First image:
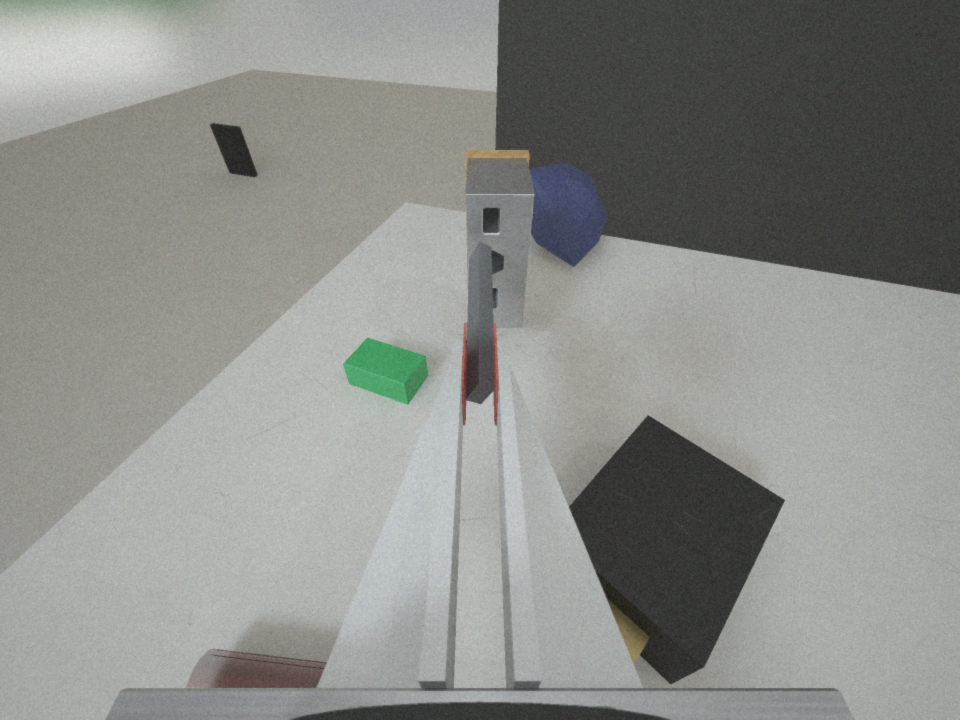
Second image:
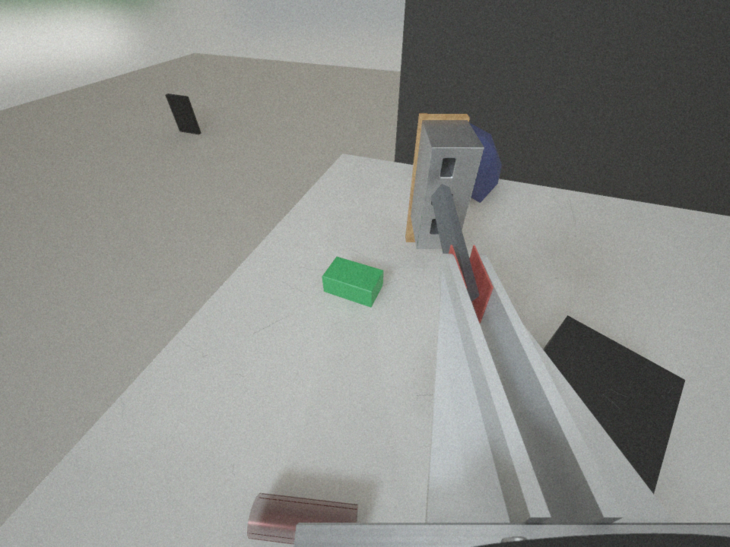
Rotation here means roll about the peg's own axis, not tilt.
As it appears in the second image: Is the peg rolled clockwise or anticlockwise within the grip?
Clockwise
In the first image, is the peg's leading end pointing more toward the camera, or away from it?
Away
